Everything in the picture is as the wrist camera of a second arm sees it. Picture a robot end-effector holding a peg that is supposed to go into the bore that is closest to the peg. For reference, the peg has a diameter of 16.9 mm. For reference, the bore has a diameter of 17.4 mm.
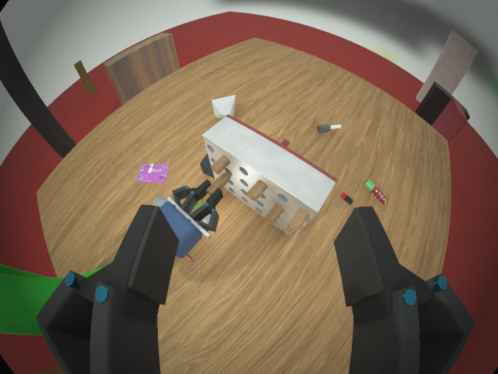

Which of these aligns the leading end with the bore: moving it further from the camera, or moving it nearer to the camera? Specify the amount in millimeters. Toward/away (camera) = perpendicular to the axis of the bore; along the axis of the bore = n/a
Unclear from this view: probably between 6 mm nearer and 14 mm further. I'd look again from closer, or from another side.
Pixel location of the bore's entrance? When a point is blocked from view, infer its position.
(228, 171)
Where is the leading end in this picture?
(230, 173)
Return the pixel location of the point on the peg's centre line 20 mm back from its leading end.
(222, 181)
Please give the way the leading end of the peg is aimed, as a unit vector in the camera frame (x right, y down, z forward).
[0.62, -0.68, 0.39]
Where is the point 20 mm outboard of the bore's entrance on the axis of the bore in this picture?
(220, 179)
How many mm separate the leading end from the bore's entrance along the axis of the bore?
0 mm
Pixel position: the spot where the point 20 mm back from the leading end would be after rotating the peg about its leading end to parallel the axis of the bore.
(222, 181)
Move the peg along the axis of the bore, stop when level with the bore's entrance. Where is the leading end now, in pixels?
(230, 172)
